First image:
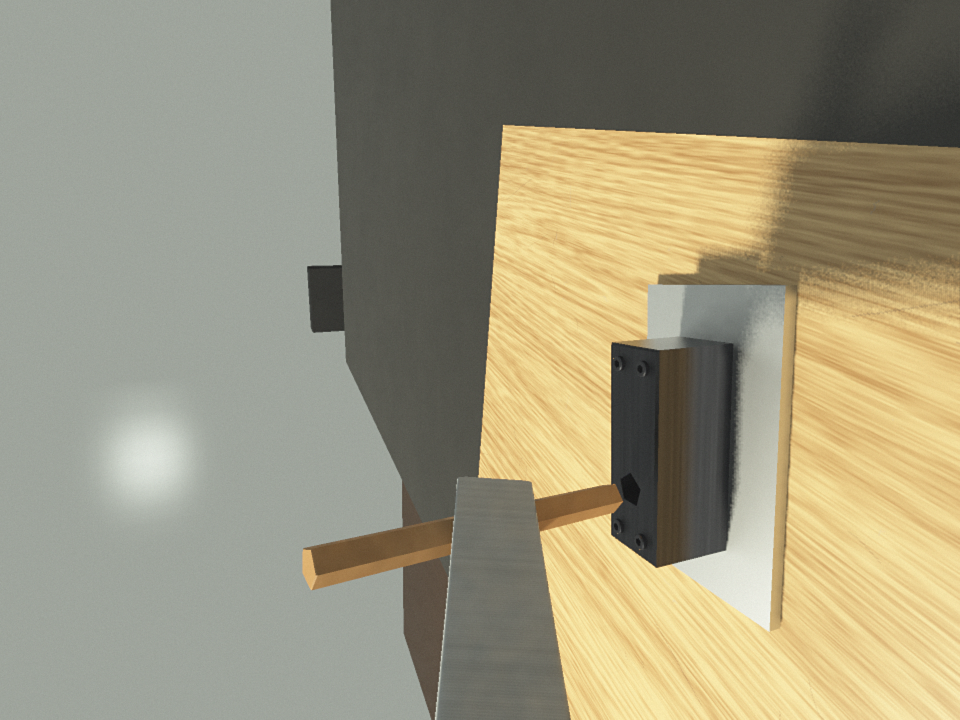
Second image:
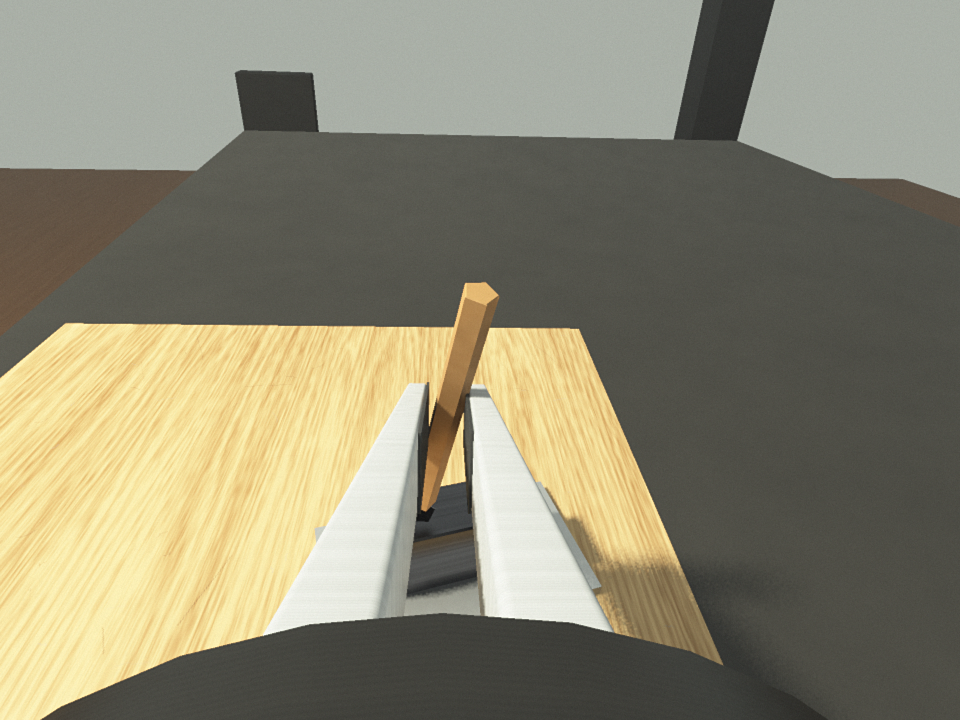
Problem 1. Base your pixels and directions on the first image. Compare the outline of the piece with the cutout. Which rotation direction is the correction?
Counterclockwise
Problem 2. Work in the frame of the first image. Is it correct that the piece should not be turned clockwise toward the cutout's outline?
Yes
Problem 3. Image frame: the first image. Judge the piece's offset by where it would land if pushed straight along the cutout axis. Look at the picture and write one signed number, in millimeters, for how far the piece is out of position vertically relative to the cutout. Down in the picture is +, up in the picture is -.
+1 mm
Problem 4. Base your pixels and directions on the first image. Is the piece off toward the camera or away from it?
toward
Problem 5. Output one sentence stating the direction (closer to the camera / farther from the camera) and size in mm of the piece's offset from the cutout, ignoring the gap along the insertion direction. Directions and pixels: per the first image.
The piece is 3 mm closer to the camera.
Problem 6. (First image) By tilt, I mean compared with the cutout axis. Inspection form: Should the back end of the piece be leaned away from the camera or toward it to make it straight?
The back end should be leaned 16° away from the camera.
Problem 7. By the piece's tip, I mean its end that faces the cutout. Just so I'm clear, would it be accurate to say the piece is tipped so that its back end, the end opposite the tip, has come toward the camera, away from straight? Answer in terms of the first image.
Yes
